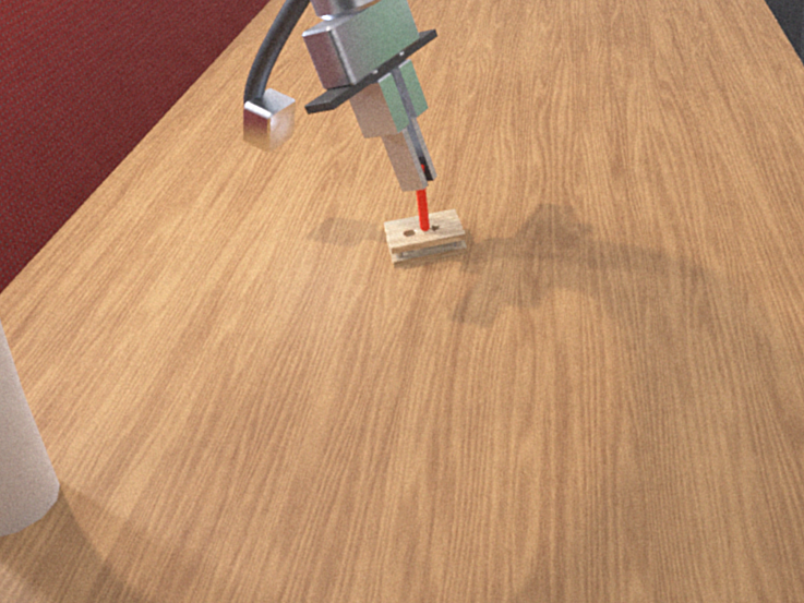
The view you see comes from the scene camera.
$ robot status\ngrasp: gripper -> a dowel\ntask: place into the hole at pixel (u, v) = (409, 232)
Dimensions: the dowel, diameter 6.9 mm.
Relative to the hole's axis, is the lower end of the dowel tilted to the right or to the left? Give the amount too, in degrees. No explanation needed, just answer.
Left, 2 deg

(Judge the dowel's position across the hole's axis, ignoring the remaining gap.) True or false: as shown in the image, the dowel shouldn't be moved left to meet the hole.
False
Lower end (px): (425, 230)
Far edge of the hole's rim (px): (409, 229)
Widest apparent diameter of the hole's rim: 13 px
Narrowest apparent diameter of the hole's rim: 6 px
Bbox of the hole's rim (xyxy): [403, 229, 416, 236]
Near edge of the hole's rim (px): (410, 236)
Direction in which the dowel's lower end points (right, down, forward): [0.04, 0.87, 0.48]
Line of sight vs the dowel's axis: 61 deg

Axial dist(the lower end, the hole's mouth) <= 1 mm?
Yes
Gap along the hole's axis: 0.2 mm
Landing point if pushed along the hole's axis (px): (425, 231)
